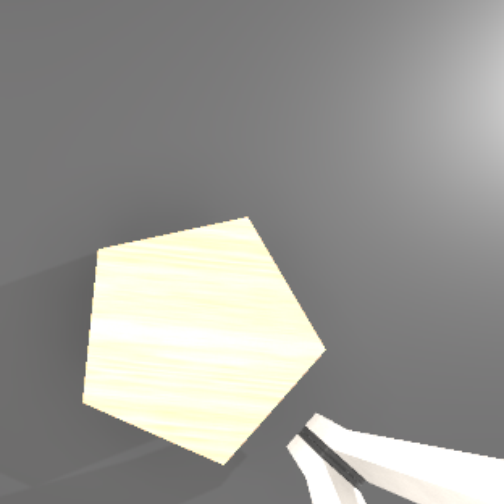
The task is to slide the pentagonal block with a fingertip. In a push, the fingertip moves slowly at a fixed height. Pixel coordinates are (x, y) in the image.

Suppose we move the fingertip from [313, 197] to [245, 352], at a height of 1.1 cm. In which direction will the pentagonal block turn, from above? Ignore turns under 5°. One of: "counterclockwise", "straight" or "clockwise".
clockwise
